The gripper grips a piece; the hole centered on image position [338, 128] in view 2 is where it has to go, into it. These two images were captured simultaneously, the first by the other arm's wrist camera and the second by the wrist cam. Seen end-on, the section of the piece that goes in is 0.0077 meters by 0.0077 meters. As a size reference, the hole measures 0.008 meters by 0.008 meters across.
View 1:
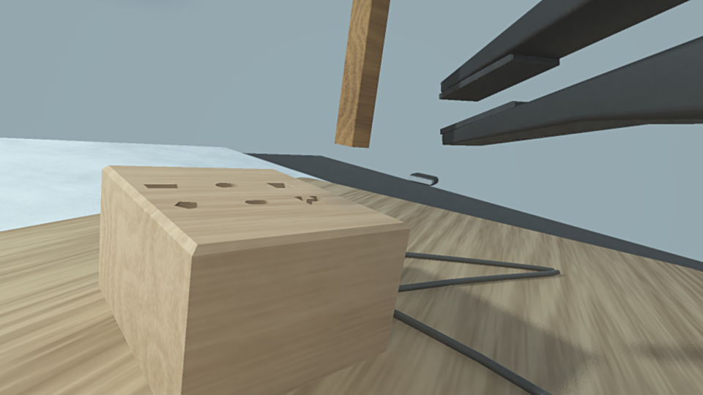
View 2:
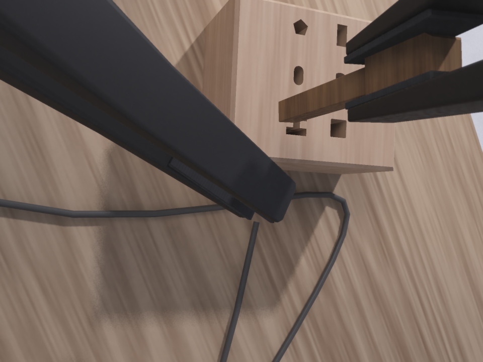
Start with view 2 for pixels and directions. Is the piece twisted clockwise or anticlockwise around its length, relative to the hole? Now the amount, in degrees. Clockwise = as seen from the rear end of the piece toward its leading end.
4° anticlockwise
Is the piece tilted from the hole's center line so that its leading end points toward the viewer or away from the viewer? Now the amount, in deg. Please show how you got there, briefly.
Leading end at (287, 112)
50 mm back along its center line: (372, 83)
If it were straight, that would be at (368, 83)
The difference has a component of 4.2 px away from the viewer
At about 2.99 px/mm, that's 4.2 / 2.99 = 1.4 mm
Its rear end leans asin(1.4 / 50) = 2° that way, so its leading end points toward the viewer
Final answer: 2° toward
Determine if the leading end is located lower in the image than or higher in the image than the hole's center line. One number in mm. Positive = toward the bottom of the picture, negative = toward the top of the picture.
-12.0
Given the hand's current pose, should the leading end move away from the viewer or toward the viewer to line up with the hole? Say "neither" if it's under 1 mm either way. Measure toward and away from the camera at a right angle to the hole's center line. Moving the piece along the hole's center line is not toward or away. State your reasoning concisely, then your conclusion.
View 2: leading end at (287, 112), hole at (338, 128)
View 1: leading end at (351, 145), hole at (280, 185)
Let g be the gap along the axis, d the offset away from view 2's camera, and s the offset downward in view 2
s ≈ -12.0 mm
In view 2 it looks -16.9 mm out along the axis: 0.55 g + 0.84 d + 0.04 s = -16.9
In view 1 it looks 14.6 mm out along the axis: 0.98 g + 0.12 d + 0.16 s = 14.6
Solving: g = 20.9 mm, d = -33.3 mm
Final answer: Away
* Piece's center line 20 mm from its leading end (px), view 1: (360, 77)
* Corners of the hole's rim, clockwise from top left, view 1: (265, 182), (283, 182), (295, 187), (277, 188)
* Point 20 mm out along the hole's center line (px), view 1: (287, 132)
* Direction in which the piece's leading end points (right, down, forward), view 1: [-0.14, 0.97, 0.19]
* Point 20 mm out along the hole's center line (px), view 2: (365, 122)
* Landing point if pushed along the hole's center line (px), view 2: (265, 120)
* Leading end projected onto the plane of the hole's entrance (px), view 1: (340, 212)
